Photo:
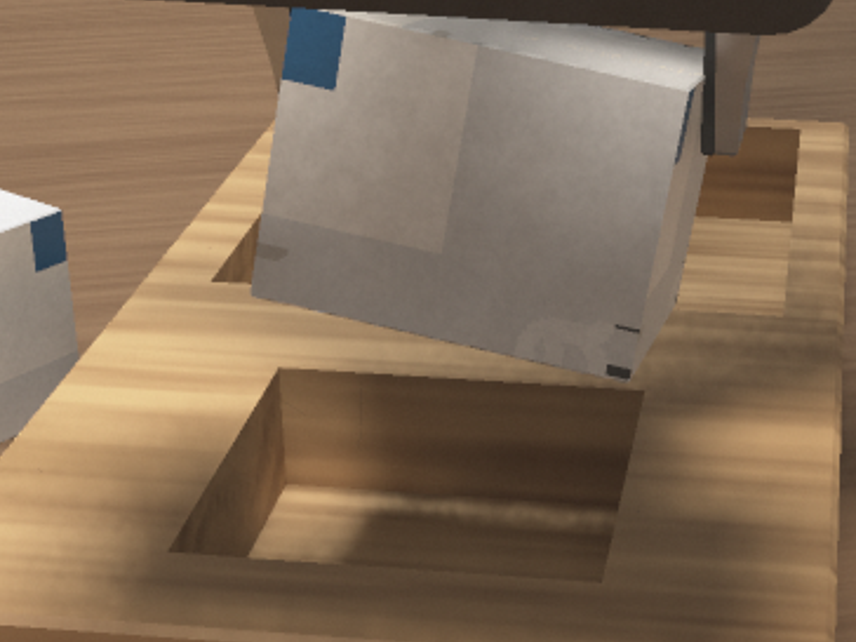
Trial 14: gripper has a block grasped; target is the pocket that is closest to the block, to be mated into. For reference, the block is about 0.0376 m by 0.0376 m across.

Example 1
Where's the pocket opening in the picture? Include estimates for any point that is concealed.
[425, 464]

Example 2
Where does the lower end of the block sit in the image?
[479, 301]

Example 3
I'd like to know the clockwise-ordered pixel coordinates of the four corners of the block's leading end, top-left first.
[249, 297], [354, 231], [676, 305], [628, 385]

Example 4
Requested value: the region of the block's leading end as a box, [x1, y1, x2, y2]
[249, 231, 676, 385]

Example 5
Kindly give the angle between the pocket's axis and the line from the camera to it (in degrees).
62 degrees

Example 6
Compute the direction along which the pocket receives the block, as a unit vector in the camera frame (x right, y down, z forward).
[-0.02, 0.88, 0.47]

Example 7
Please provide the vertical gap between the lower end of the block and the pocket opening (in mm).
20 mm

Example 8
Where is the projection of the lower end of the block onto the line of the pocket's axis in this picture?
[420, 298]

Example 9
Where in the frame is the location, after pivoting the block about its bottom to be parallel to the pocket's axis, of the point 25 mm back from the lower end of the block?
[475, 68]

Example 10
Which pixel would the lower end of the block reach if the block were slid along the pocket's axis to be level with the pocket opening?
[481, 467]

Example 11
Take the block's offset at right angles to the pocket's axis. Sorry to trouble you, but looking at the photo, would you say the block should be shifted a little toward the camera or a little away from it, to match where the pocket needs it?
away

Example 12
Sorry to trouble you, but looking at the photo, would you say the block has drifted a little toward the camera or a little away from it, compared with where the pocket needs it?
toward

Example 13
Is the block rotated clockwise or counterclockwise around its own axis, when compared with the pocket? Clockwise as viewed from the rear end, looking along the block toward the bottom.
Clockwise

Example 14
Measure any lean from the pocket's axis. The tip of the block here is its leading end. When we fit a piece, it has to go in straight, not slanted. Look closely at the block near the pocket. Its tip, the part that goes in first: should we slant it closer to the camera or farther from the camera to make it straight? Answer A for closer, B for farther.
B

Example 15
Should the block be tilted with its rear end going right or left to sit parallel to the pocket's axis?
Left

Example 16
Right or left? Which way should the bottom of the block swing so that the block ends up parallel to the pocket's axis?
Right
